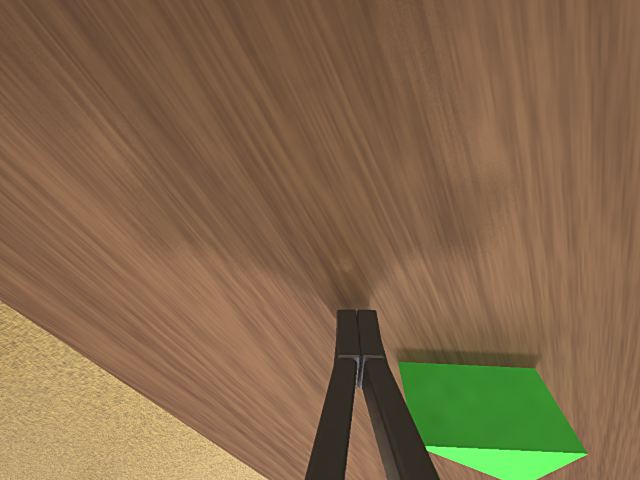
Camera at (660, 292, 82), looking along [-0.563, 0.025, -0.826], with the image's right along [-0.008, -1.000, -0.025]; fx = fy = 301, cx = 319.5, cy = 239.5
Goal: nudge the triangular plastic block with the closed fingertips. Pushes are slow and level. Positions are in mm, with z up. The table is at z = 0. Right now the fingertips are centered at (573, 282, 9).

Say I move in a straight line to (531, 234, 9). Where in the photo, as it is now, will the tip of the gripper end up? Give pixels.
(460, 392)

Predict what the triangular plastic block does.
It slides, and turns counterclockwise by about 30° (seen from above).
